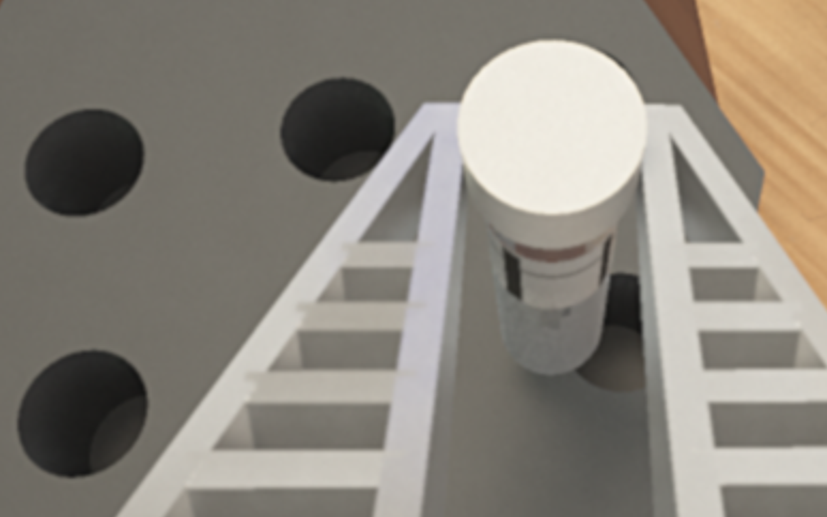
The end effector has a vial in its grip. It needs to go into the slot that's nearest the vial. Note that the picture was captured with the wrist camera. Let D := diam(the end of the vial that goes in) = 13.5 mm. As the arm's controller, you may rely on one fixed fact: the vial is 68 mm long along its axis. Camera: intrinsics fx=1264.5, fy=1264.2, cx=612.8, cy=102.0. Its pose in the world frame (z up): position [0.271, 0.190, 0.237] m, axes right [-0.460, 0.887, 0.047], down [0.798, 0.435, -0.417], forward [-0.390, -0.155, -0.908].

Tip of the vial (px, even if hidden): [551, 326]
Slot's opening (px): [620, 331]
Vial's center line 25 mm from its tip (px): [551, 271]
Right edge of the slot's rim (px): [681, 331]
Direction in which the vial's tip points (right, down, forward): [-0.05, 0.42, 0.91]
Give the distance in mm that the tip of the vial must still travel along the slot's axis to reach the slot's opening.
Can't tell exactly when looking along the axis: roughly 0 to 18 mm. A side view would settle it.
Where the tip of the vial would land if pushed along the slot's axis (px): [551, 345]
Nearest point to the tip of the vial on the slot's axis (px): [624, 311]
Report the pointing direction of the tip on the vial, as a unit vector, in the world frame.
[0.00, 0.00, -1.00]
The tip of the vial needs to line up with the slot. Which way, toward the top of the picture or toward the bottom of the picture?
Up
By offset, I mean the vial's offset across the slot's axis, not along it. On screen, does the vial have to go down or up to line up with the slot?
Up
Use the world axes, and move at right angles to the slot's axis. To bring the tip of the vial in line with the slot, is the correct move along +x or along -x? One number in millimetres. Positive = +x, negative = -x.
-6.5
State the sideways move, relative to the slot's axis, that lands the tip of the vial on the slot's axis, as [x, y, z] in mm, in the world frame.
[-6.5, 7.8, 0.0]
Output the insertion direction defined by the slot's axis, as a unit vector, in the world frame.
[0.00, 0.00, -1.00]
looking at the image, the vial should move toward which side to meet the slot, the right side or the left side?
the right side
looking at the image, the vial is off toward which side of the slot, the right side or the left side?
the left side
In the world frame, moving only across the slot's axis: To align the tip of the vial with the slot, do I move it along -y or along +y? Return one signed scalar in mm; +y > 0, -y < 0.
7.8
